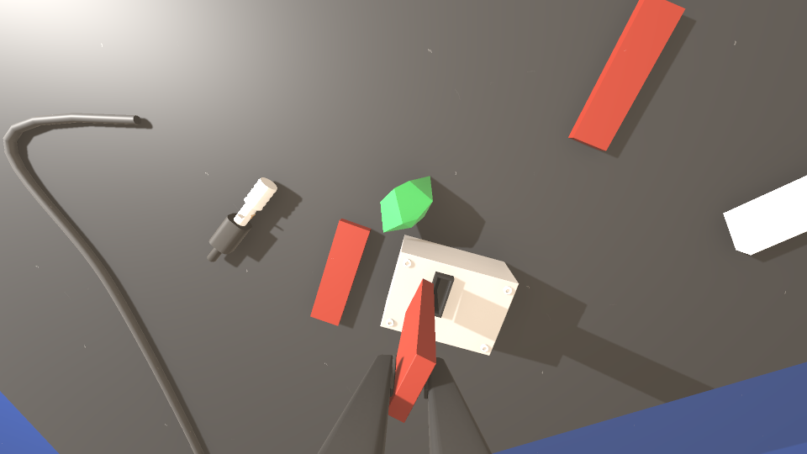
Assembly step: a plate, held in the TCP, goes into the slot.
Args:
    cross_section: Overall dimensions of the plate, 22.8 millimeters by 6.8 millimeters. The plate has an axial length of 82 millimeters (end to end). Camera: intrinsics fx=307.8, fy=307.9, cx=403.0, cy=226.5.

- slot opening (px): [438, 296]
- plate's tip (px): [419, 297]
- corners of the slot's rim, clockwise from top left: [438, 277], [450, 281], [439, 314], [427, 311]
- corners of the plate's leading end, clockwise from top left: [422, 278], [433, 283], [416, 317], [405, 312]
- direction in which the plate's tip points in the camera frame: [0.09, -0.12, 0.99]
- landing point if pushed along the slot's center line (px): [419, 288]
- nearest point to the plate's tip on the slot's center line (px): [439, 306]
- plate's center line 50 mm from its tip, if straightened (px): [417, 356]

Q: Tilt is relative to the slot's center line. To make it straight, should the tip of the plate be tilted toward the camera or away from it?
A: The tip should be tilted 9° toward the camera.

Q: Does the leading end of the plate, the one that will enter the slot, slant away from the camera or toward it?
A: away

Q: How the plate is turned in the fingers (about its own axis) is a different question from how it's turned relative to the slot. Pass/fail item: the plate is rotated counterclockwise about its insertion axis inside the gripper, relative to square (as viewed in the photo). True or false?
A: False

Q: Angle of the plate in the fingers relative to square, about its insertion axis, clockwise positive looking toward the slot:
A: +24°

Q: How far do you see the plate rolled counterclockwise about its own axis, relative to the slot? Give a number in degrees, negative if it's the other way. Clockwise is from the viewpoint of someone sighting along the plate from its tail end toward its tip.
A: -10

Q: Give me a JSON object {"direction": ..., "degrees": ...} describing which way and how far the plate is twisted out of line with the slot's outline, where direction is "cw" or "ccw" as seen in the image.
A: {"direction": "cw", "degrees": 10}

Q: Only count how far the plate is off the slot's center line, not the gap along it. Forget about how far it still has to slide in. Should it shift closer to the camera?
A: No
